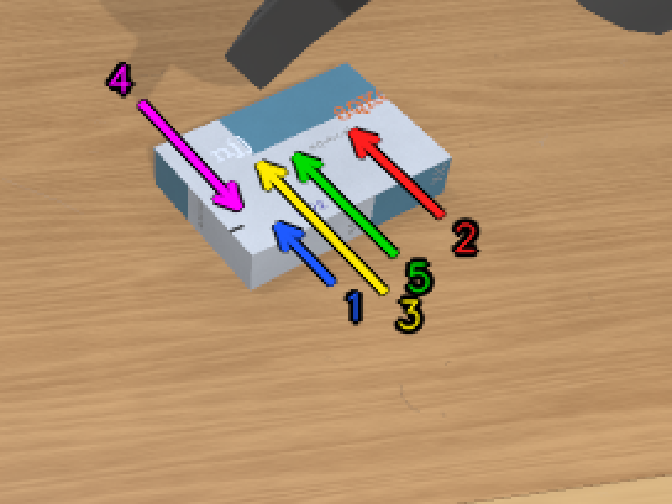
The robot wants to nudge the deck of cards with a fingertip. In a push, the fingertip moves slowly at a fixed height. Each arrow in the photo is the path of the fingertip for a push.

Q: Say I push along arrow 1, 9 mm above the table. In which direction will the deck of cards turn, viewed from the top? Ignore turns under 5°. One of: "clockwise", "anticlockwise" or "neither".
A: clockwise
